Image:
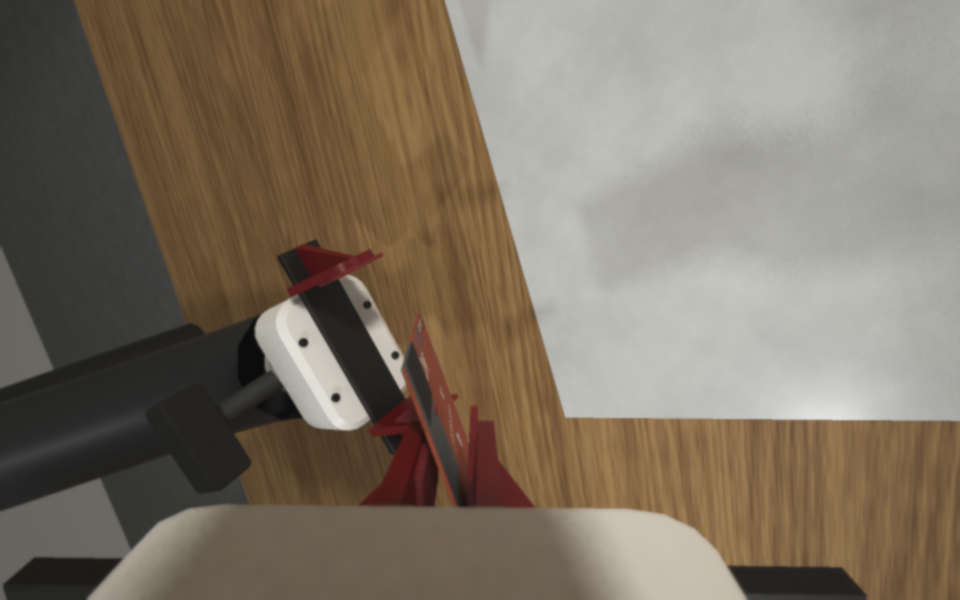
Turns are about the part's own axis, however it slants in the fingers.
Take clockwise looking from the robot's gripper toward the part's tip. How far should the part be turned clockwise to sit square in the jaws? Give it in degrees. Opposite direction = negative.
19.8
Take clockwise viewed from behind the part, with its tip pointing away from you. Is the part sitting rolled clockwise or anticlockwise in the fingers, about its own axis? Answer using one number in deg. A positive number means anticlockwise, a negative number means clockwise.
19.8
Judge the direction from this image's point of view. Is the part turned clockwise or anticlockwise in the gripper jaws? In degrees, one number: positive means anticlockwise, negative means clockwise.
19.8
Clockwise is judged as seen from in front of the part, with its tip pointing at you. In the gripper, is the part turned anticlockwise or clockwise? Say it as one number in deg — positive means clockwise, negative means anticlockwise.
19.8
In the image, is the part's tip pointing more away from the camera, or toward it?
Away
